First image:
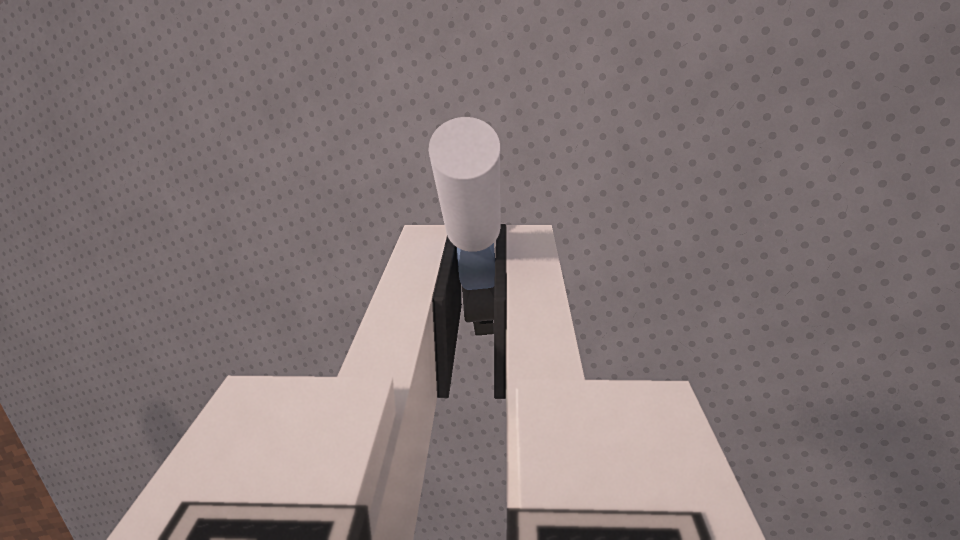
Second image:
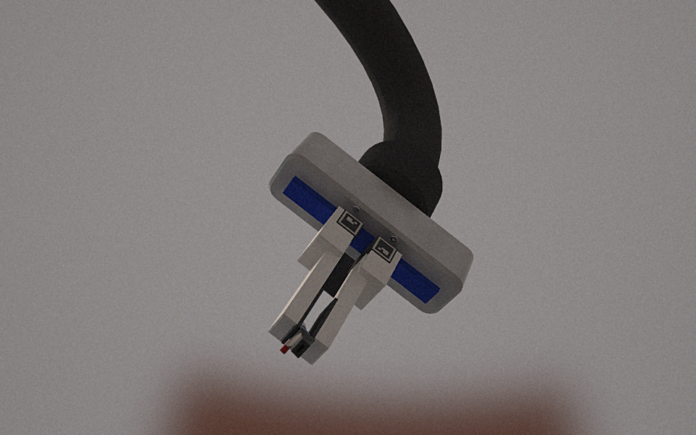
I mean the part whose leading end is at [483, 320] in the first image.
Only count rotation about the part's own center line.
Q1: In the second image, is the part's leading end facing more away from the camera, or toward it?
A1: toward
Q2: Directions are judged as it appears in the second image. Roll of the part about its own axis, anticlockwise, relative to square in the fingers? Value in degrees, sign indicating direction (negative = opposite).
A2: -5.9
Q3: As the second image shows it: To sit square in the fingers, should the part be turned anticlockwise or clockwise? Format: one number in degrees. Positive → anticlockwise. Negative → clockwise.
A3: 5.9
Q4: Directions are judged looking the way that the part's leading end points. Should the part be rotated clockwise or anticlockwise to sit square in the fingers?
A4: clockwise
